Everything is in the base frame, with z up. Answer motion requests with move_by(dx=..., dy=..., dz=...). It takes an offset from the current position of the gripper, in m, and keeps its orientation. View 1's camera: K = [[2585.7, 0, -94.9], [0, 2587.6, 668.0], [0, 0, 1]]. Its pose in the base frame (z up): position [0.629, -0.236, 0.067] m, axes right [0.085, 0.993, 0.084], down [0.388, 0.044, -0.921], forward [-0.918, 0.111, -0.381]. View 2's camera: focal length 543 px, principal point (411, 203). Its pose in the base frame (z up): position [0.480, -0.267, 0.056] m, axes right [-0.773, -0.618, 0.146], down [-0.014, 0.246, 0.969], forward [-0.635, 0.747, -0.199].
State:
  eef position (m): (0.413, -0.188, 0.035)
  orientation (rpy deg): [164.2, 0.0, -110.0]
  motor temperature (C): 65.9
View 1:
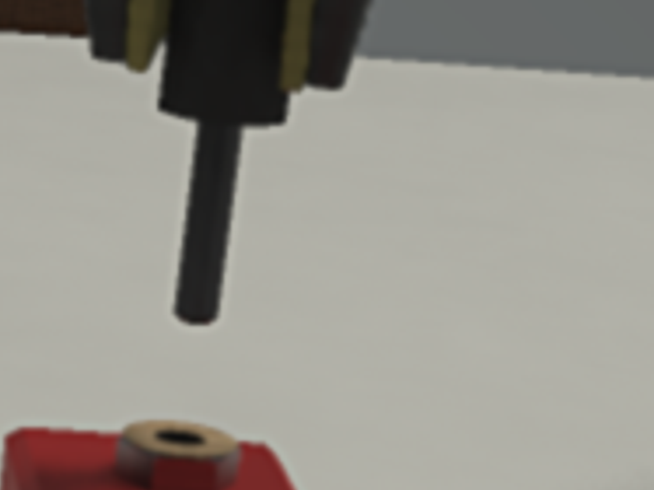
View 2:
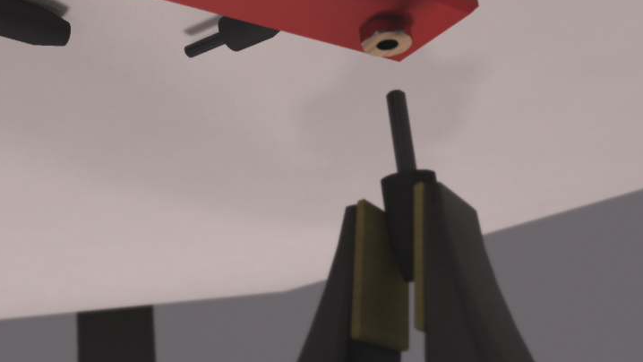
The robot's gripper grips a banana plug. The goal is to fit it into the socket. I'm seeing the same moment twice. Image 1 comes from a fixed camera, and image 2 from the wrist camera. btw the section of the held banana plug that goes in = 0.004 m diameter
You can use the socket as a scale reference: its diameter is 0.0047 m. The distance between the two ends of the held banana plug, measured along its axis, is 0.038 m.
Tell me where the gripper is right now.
(0.413, -0.188, 0.035)

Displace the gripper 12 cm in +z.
move_by(dx=0.000, dy=0.000, dz=0.120)

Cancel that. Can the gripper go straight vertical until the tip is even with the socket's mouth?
move_by(dx=0.000, dy=0.000, dz=-0.011)
